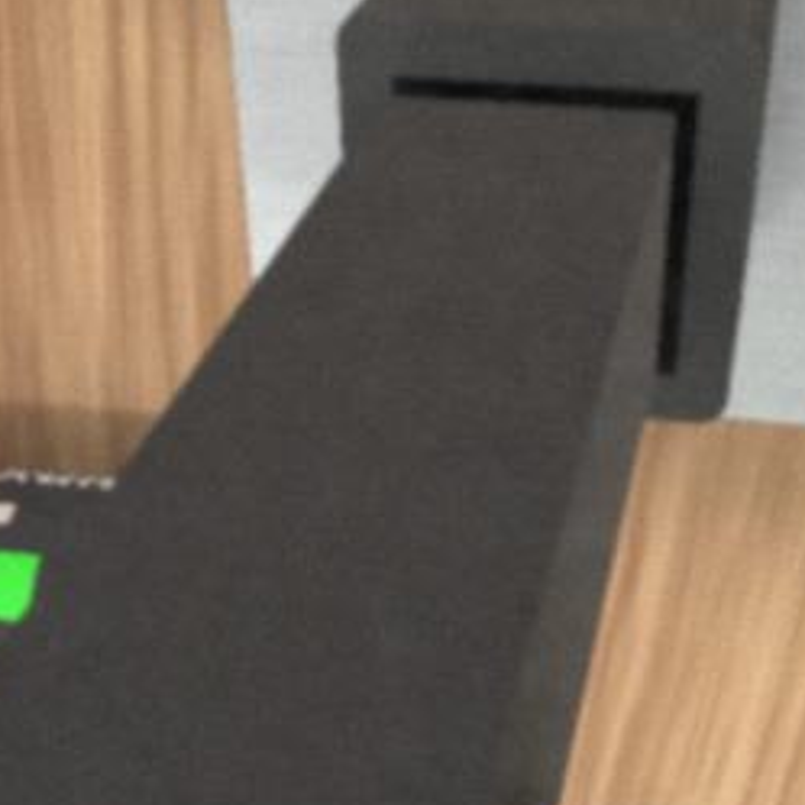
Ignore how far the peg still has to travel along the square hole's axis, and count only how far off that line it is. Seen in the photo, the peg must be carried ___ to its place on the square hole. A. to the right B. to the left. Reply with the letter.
A
